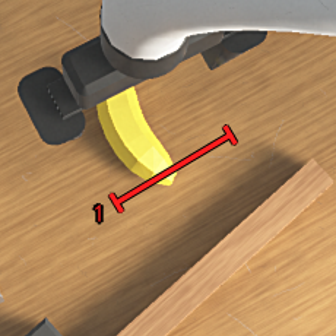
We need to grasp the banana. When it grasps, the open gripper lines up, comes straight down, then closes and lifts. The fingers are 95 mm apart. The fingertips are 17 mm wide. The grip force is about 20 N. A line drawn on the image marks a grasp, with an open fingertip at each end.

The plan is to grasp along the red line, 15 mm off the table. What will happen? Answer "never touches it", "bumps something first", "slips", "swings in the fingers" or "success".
slips
